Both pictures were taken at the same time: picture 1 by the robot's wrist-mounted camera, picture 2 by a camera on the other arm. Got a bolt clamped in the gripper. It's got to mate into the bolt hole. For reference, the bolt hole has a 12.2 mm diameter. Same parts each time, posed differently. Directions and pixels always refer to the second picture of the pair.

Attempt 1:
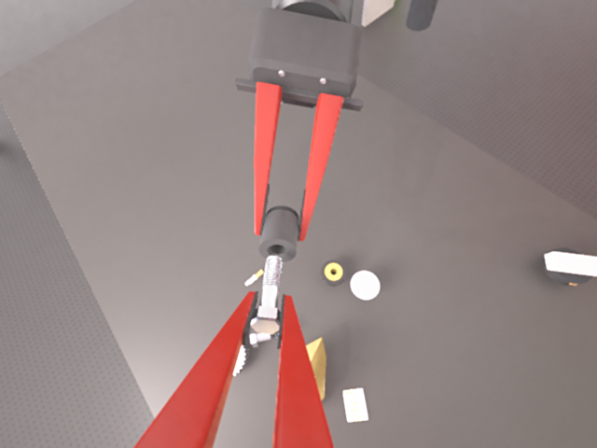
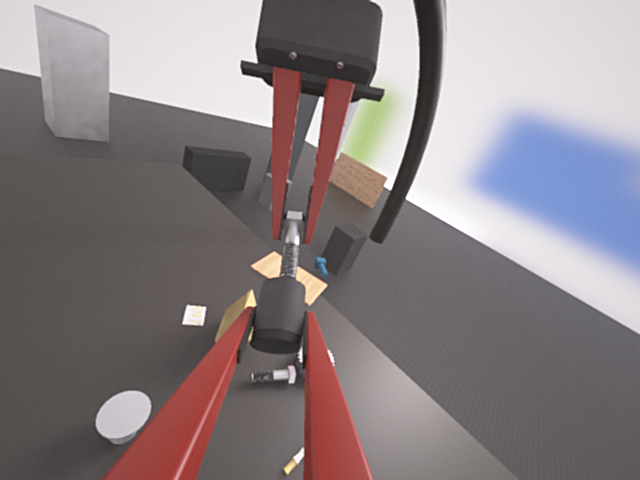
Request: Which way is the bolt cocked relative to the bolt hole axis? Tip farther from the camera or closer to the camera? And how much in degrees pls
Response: Farther, 4°
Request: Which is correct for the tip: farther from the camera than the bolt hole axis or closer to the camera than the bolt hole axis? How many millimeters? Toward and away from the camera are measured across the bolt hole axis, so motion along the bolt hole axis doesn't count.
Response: Farther, 1.6 mm

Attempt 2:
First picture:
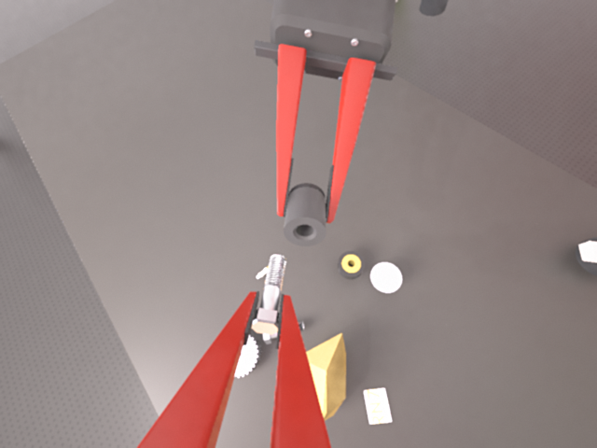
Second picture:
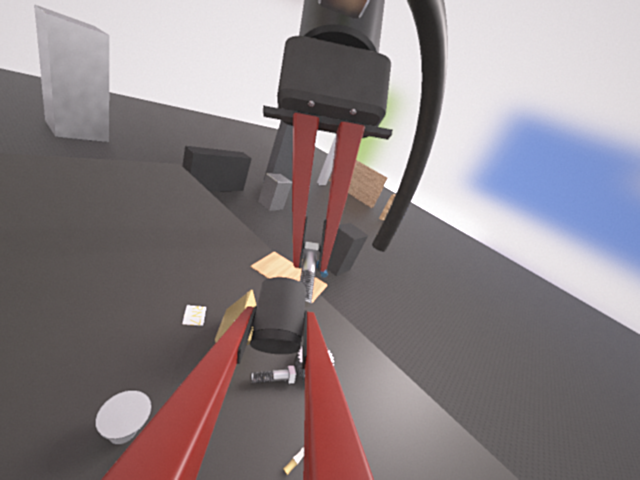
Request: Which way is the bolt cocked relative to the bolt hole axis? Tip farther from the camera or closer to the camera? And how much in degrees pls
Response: Closer, 1°
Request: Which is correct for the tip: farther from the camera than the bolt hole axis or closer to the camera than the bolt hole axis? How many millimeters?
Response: Farther, 28.6 mm

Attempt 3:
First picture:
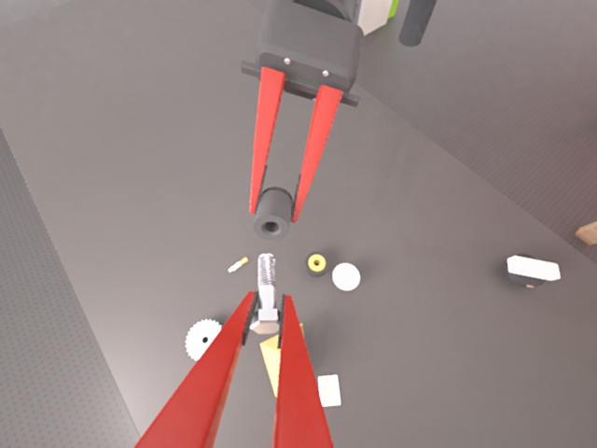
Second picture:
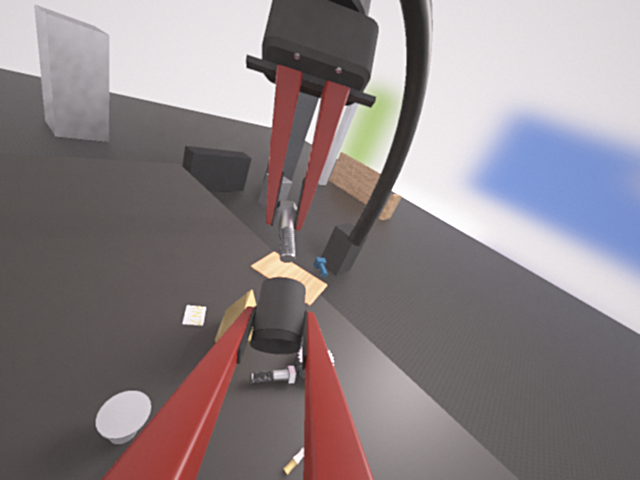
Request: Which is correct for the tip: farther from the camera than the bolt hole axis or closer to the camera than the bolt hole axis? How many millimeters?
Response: Farther, 4.8 mm

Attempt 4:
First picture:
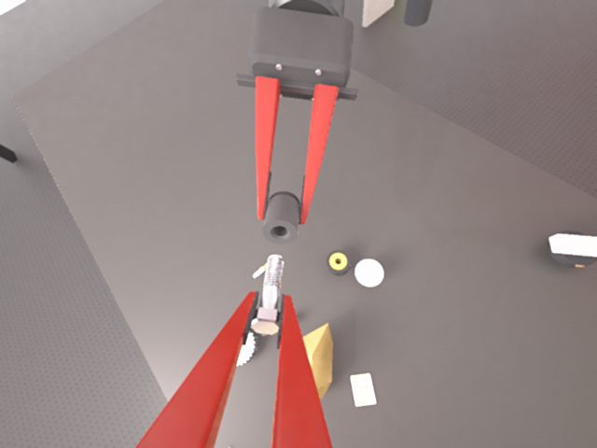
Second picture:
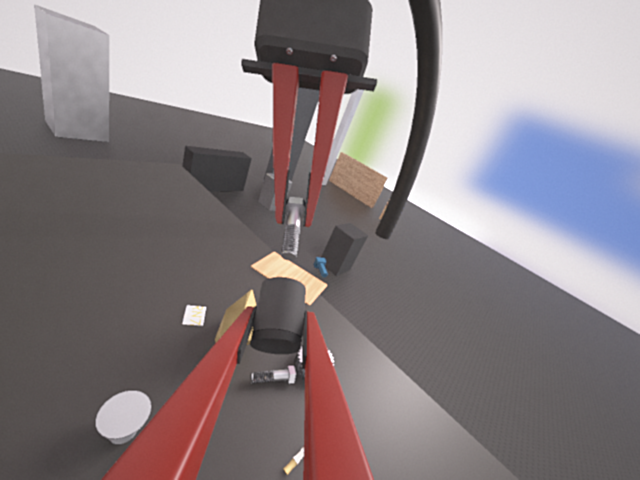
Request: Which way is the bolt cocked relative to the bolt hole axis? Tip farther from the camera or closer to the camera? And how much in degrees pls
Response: Farther, 1°
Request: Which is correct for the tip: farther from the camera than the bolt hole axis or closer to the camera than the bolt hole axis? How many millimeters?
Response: Farther, 1.7 mm
